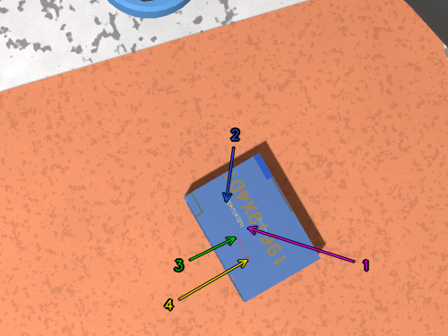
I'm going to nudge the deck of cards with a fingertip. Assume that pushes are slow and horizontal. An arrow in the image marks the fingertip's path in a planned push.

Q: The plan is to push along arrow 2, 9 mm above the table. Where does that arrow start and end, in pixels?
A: From [233, 147] to [226, 200]

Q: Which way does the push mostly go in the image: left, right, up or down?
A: down

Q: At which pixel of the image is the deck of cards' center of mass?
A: [250, 227]

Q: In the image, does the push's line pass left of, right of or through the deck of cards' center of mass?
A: Left of it

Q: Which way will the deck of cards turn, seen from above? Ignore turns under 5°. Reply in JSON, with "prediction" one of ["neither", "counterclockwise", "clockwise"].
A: {"prediction": "counterclockwise"}
